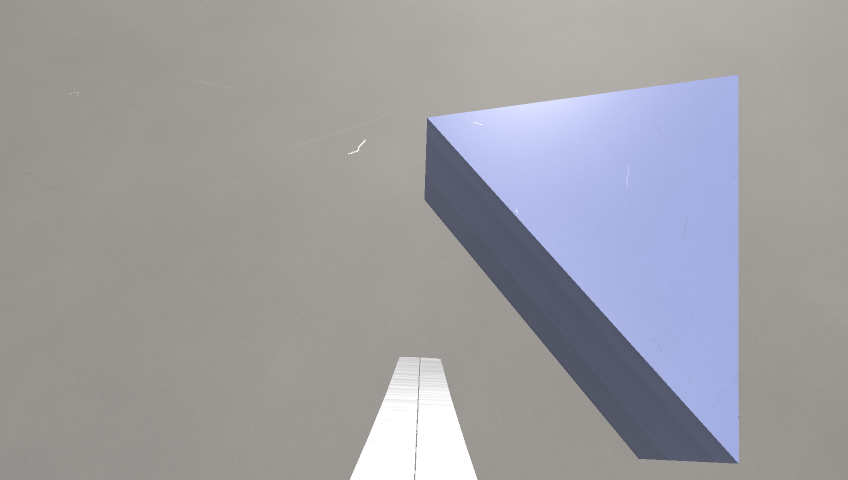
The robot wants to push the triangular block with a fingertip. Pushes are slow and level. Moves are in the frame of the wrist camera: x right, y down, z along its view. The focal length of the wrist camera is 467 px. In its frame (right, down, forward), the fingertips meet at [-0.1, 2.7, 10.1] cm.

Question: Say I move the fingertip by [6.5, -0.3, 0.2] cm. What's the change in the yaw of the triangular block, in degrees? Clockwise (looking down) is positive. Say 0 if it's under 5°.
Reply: -35

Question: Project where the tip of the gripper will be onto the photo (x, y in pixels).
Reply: [713, 349]

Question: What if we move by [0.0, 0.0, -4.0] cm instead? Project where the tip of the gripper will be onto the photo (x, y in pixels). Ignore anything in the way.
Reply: [416, 448]

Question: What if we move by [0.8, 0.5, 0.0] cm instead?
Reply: [457, 386]

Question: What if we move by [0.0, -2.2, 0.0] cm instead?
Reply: [419, 263]

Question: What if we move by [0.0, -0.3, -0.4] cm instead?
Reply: [419, 357]

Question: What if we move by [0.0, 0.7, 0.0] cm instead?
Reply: [419, 395]
